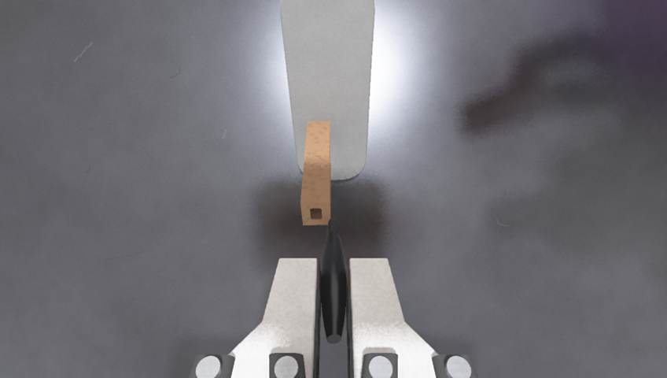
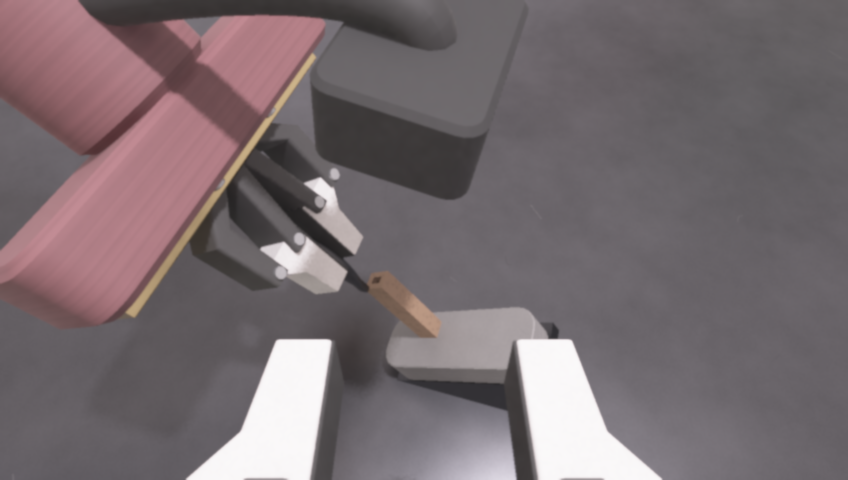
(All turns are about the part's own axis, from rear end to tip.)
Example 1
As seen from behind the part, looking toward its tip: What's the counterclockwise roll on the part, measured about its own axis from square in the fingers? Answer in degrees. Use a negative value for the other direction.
-9

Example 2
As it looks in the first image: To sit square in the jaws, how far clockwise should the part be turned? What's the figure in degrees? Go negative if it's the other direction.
-9

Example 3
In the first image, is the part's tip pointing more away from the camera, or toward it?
away
